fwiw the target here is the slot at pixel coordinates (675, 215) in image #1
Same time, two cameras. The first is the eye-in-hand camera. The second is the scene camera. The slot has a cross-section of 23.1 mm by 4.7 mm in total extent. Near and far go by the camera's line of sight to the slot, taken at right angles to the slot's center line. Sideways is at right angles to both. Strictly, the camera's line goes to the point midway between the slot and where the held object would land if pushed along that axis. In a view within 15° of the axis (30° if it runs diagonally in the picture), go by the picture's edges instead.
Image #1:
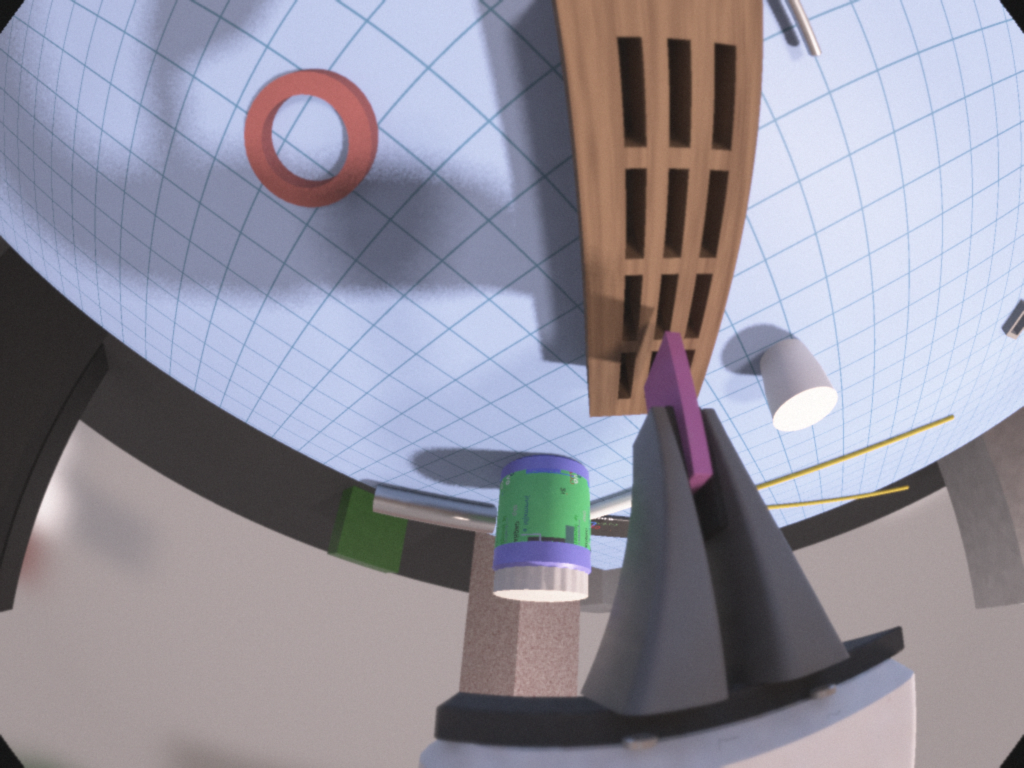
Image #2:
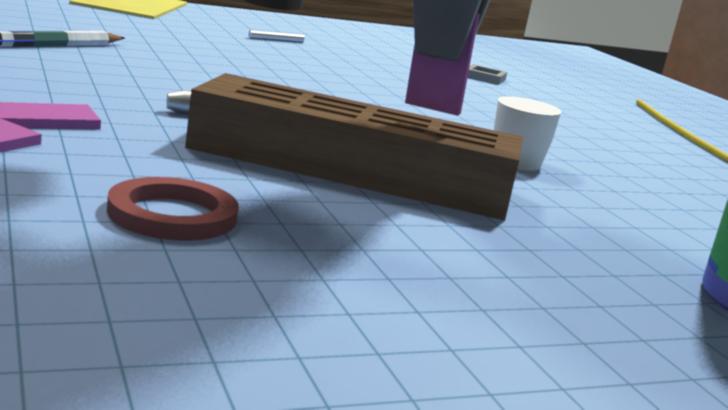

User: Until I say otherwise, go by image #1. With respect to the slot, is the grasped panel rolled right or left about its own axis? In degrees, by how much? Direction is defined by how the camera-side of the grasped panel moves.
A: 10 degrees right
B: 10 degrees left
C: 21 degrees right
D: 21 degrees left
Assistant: A
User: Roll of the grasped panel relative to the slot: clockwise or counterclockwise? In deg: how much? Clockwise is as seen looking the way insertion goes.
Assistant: clockwise, 10 degrees
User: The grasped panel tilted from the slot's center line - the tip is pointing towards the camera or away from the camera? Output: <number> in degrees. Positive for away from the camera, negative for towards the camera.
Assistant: 2
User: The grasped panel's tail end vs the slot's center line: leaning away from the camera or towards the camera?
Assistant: towards
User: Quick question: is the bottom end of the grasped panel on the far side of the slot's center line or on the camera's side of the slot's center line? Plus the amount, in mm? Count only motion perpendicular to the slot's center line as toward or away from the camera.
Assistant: far side, 36.2 mm
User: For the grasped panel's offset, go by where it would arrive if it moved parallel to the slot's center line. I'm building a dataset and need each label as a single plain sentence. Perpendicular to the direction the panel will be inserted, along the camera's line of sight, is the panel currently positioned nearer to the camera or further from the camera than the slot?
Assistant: It is positioned further from the camera.
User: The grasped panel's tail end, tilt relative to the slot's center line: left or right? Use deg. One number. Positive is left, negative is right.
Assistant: 1
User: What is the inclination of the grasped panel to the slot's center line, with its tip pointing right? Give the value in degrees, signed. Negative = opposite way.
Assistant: 1
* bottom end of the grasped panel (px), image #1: (660, 361)
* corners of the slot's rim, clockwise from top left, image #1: (668, 168), (689, 168), (681, 258), (662, 258)
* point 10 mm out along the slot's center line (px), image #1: (688, 237)
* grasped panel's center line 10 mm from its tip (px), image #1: (666, 389)
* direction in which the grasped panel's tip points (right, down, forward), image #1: [0.10, -0.77, 0.63]
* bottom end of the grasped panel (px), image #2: (432, 108)
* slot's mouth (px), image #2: (334, 106)
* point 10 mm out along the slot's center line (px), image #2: (338, 82)
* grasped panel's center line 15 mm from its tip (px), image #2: (439, 71)
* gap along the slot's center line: 7.8 mm
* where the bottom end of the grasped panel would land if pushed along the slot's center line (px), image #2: (428, 127)
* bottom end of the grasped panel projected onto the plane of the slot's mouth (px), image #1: (655, 341)
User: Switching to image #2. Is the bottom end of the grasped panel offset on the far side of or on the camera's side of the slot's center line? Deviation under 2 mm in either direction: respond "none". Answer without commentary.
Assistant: camera's side
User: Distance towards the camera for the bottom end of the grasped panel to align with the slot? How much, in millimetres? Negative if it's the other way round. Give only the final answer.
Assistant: -7.3
